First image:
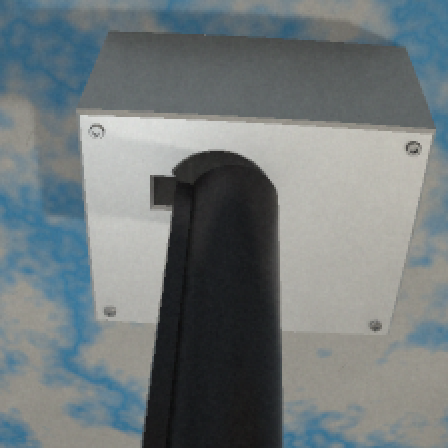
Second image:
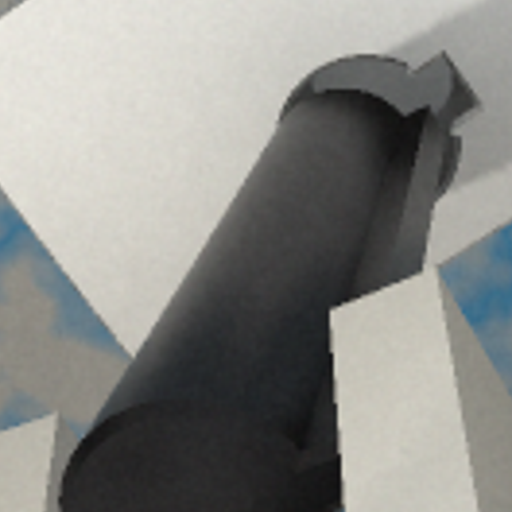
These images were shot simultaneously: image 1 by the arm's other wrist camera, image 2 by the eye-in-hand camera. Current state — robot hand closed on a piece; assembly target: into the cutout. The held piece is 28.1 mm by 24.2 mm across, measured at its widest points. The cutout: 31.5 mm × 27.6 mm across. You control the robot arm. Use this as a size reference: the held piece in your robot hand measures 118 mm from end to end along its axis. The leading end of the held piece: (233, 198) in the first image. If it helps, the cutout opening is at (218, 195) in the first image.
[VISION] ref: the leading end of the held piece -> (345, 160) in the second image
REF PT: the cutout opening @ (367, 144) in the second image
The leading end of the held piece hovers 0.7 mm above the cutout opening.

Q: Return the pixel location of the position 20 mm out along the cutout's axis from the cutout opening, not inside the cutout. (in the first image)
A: (214, 241)
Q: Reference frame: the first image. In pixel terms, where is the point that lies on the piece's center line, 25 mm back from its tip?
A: (231, 261)
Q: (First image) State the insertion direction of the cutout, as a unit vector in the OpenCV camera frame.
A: [0.06, -0.60, 0.79]
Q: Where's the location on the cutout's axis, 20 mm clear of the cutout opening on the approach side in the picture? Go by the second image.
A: (360, 185)
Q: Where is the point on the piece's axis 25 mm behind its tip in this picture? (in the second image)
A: (326, 207)
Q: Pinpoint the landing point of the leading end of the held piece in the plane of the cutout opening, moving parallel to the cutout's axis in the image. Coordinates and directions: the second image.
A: (346, 158)
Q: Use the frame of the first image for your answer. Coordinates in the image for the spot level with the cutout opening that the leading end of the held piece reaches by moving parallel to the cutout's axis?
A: (233, 196)
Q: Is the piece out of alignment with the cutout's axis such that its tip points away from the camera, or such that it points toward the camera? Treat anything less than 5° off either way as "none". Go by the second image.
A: none
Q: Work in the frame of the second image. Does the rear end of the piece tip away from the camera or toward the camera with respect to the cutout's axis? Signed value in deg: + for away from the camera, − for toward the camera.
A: -2
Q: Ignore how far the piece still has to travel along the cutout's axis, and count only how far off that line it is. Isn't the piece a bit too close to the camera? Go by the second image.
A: No
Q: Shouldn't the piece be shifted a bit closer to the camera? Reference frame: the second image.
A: Yes
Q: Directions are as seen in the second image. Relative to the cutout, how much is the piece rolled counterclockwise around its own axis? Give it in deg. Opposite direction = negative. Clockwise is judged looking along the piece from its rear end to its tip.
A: -10
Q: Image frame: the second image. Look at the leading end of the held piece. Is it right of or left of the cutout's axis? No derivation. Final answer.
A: Left
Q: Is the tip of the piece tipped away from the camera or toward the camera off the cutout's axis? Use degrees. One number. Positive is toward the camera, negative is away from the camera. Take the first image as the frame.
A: 3
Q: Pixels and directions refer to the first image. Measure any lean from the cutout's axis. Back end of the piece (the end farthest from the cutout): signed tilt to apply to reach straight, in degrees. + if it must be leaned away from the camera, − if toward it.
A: -3°
